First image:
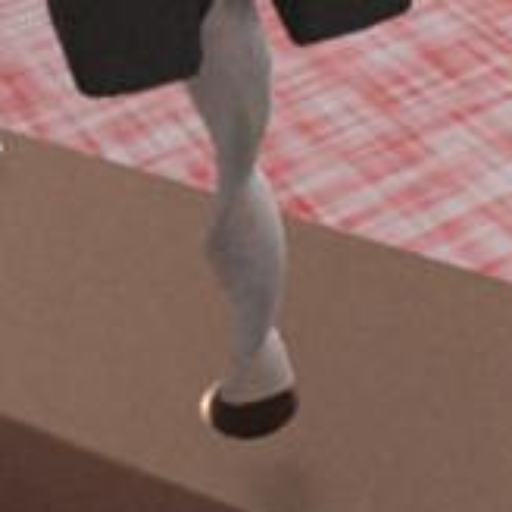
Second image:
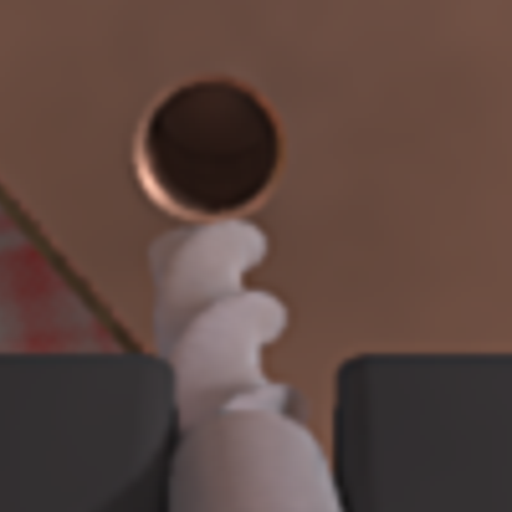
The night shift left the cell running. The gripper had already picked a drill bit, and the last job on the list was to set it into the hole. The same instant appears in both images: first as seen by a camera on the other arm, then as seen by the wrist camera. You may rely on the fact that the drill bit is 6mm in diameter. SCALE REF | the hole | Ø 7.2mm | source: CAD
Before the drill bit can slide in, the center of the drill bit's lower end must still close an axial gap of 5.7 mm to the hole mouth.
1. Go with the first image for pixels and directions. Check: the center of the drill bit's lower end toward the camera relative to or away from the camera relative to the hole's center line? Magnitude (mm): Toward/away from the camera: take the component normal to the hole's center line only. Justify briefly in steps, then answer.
Leading end at (256, 387), hole at (250, 402)
Gap along the axis ≈ 5.7 mm
Pushed straight in, it lands at (265, 438)
Its miss has a component of 38.0 px toward the camera
Scale that way ≈ 9.09 px/mm
Offset = 38.0 / 9.09 = 4.2 mm
=> toward, 4.2 mm
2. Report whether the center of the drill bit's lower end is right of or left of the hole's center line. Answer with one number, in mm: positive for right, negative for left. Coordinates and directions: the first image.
0.7
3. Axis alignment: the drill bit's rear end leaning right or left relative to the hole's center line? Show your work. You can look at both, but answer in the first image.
Leading end at (256, 387)
30 mm back along its center line: (225, 53)
If it were straight, that would be at (200, 59)
The difference has a component of 25.9 px right
At about 15.51 px/mm, that's 25.9 / 15.51 = 1.7 mm
Its rear end leans asin(1.7 / 30) = 3° that way, so its leading end points left
=> right
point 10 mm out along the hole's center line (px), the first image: (234, 311)
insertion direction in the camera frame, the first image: [0.06, 0.78, 0.62]
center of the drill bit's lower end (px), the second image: (207, 251)
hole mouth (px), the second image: (211, 149)
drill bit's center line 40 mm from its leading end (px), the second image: (249, 495)
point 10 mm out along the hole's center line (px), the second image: (207, 186)
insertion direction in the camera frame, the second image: [0.00, -0.28, 0.96]
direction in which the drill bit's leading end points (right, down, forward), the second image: [-0.06, -0.28, 0.96]
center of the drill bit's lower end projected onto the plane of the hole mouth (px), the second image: (209, 227)
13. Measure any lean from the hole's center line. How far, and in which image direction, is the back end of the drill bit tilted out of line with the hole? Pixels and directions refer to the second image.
3° to the right
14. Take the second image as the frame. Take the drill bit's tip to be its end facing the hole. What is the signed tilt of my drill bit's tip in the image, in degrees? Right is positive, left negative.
-3°
